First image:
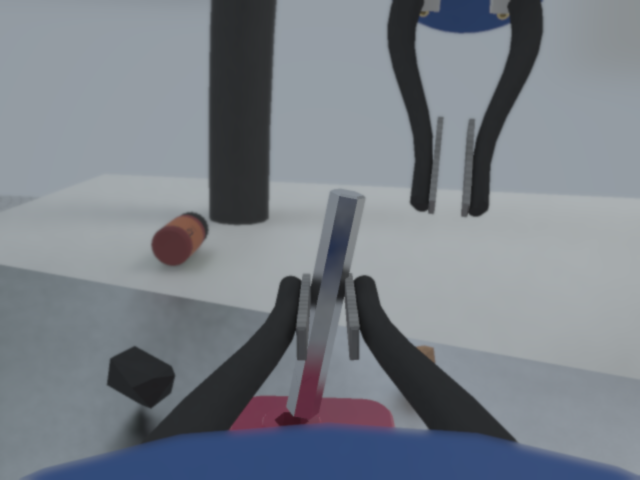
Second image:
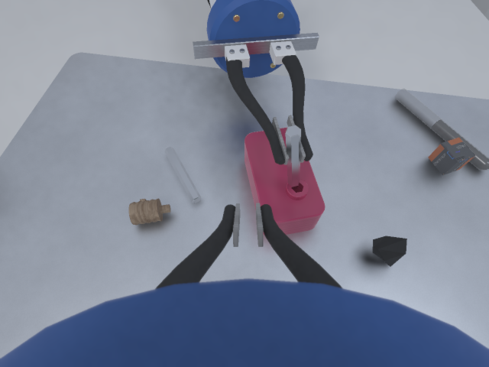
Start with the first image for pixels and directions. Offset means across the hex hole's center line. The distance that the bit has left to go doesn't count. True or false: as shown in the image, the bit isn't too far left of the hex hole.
True
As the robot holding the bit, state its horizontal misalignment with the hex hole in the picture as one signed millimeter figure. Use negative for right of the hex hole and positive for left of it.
-2.8 mm
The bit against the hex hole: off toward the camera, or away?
toward the camera
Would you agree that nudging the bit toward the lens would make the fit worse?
Yes
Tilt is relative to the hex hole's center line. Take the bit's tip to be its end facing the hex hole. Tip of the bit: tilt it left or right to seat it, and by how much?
Right by 9°
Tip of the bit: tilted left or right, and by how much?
Left by 9°
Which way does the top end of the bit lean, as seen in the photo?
Right
